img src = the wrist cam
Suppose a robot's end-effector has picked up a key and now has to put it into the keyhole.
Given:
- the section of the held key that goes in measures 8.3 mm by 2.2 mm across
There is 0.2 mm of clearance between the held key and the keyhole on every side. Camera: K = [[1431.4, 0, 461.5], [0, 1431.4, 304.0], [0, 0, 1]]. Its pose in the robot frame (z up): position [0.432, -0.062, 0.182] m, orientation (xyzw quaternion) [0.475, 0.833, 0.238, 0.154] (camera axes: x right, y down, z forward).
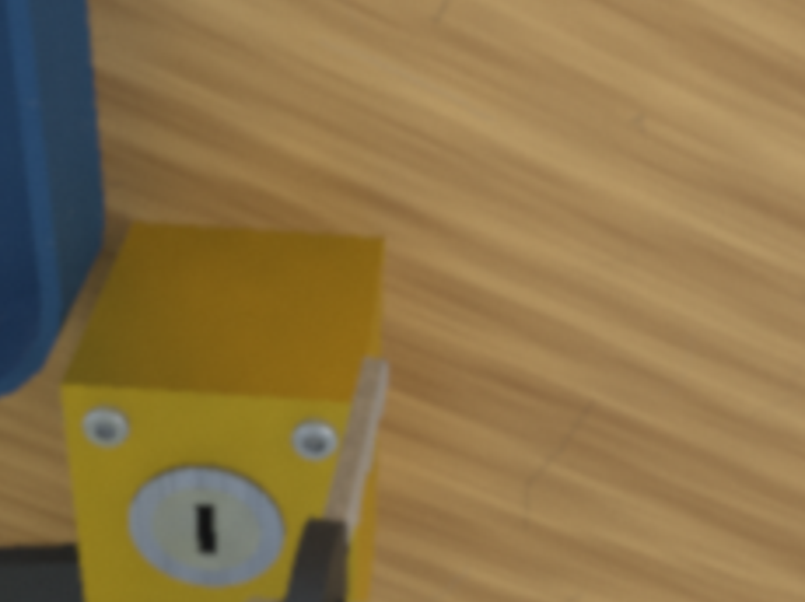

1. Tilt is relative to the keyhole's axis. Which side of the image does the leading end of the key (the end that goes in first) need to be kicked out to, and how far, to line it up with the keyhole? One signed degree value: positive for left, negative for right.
4°

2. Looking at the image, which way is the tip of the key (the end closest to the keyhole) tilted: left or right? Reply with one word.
right

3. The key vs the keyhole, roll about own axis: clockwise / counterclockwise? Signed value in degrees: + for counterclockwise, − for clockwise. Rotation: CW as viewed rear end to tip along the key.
0

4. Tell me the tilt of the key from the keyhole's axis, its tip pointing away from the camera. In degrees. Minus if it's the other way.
-1

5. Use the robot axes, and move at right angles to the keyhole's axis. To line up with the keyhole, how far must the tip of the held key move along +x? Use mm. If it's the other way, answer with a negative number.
39

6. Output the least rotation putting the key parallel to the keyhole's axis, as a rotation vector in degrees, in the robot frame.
[-3, -2, 0]

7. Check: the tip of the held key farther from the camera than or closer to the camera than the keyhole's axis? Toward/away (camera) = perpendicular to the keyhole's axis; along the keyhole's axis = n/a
closer

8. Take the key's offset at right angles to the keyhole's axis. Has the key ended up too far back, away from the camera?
No

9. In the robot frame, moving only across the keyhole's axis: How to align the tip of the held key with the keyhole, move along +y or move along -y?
-y

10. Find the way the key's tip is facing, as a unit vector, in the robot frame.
[-0.04, 0.05, -1.00]

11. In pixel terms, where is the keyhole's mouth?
(206, 529)

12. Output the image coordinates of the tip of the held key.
(377, 372)

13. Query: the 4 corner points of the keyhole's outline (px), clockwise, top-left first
(194, 503), (214, 504), (217, 554), (197, 553)

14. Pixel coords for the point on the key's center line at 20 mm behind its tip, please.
(349, 487)

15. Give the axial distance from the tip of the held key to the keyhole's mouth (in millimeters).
8

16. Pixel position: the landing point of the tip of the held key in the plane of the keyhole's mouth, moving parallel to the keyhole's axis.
(382, 333)
